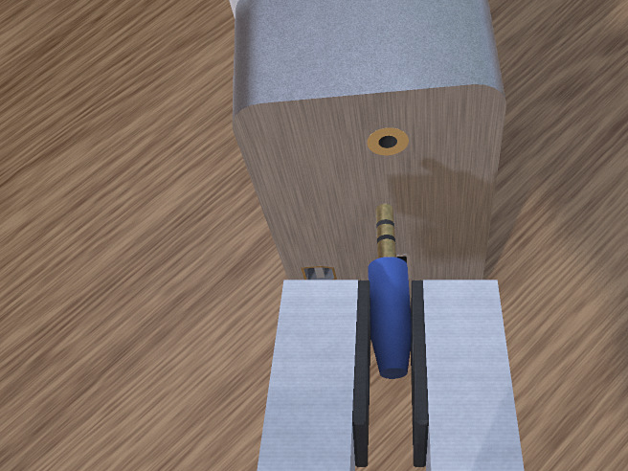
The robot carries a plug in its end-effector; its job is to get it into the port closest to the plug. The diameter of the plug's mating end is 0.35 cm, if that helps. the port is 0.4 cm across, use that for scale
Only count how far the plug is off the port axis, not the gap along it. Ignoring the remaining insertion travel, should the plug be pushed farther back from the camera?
Yes.
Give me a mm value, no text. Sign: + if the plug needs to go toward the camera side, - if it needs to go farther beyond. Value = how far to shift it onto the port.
-3.0
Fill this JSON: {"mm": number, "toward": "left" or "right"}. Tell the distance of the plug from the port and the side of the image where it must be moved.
{"mm": 1.8, "toward": "right"}
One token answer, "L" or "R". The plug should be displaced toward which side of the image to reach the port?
R
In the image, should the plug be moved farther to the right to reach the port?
Yes
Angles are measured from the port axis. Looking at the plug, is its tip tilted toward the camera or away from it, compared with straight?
away
